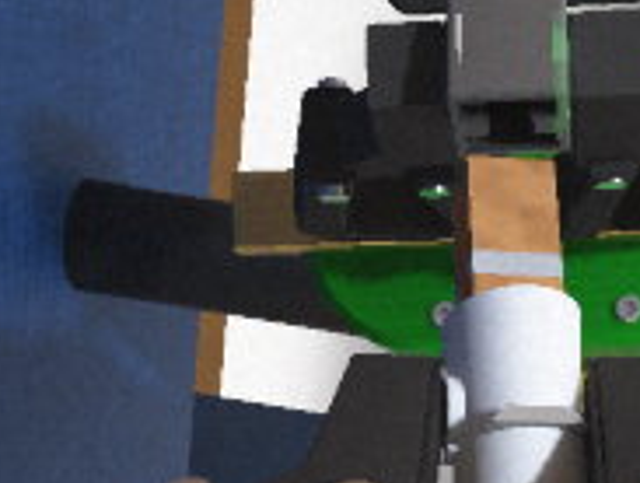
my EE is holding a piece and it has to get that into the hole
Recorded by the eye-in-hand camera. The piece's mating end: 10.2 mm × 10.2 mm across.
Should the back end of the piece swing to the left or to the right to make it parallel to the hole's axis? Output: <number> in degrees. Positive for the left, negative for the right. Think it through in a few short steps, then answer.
Tip at (501, 181)
30 mm back along its center line: (515, 414)
If it were straight, that would be at (502, 422)
The difference has a component of 12.6 px to the right
At about 8.97 px/mm, that's 12.6 / 8.97 = 1.4 mm
Its back end leans asin(1.4 / 30) = 3° that way, so its tip points to the left
So: 3

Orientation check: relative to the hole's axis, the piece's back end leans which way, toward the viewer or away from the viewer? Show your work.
If it were straight, the piece would be seen about 62° from end-on
It's seen about 57° from end-on
Its back end leans 62 - 57 = 5° toward the viewer, so its tip points away from the viewer
So: Toward

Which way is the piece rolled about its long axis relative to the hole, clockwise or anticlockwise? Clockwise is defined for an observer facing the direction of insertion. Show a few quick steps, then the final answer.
Across its tip, its midline runs from (461, 178) to (540, 184)
Matched to the hole, that would run from (460, 185) to (542, 177)
So it's rolled about 16° clockwise
So: Clockwise

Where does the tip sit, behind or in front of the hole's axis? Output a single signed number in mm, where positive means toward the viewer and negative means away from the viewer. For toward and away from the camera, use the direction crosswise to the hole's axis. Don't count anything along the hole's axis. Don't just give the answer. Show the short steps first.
Tip at (501, 181), hole at (509, 127)
Gap along the axis ≈ 6.6 mm
Pushed straight in, it lands at (500, 132)
Its miss has a component of 4.7 px away from the viewer
Scale that way ≈ 4.34 px/mm
Offset = 4.7 / 4.34 = 1.1 mm
So: -1.1

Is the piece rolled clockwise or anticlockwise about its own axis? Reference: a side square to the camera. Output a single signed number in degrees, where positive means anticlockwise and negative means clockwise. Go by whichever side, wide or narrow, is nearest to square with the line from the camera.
-14

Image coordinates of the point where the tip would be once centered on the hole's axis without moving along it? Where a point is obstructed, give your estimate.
(510, 176)
